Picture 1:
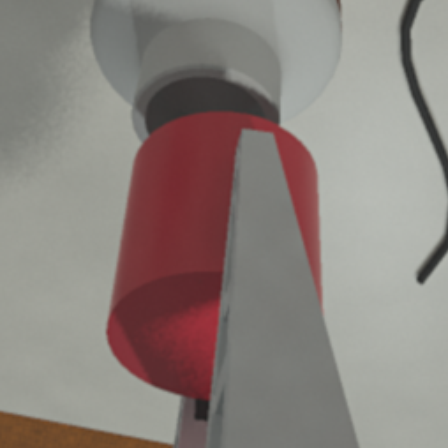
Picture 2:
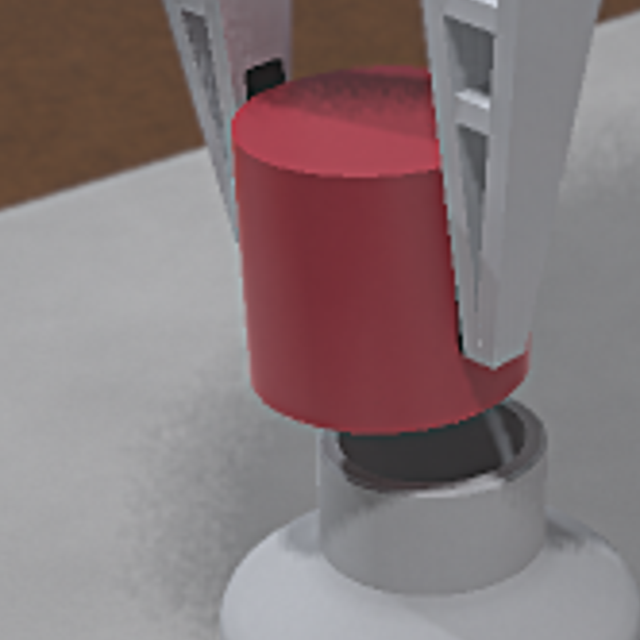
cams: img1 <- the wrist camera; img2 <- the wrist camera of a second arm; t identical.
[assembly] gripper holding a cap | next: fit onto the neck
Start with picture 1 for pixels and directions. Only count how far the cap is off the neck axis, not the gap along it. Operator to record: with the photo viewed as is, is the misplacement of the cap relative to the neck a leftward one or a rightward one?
Rightward
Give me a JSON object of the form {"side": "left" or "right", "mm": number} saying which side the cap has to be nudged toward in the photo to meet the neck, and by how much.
{"side": "left", "mm": 4.0}
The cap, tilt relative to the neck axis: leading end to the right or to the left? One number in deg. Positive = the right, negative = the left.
-1.3
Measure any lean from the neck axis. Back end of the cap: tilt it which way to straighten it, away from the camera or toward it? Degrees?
Toward the camera, 1.9°
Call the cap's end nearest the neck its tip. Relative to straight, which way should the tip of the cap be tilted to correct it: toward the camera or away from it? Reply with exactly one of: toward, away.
away
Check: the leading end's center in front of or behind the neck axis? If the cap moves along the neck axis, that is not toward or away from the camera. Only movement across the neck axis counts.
Behind
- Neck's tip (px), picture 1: (205, 123)
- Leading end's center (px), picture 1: (224, 177)
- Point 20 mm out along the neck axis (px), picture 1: (193, 222)
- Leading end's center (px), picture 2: (391, 366)
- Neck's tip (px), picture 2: (432, 434)
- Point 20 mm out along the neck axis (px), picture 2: (431, 261)
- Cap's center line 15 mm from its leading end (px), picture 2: (383, 232)
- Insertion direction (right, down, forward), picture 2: [-0.04, 0.93, 0.38]
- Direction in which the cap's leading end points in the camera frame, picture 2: [0.00, 0.93, 0.37]
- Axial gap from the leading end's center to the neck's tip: 8.9 mm
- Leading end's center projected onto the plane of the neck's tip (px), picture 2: (391, 442)
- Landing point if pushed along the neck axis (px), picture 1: (228, 135)
